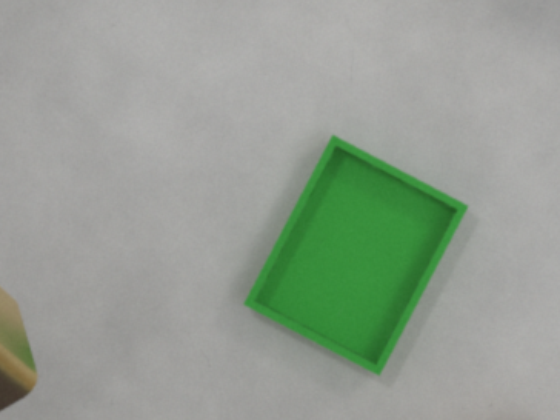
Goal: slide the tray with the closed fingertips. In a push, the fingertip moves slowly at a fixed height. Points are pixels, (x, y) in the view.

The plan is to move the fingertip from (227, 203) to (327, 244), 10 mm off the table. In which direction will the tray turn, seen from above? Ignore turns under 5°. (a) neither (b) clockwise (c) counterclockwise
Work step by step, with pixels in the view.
In the view, it goes mostly right.
The center of mass is at (355, 255).
The push's line passes through the center of mass.
Pushing right, through the center of mass, slides it with almost no turn.
Answer: a
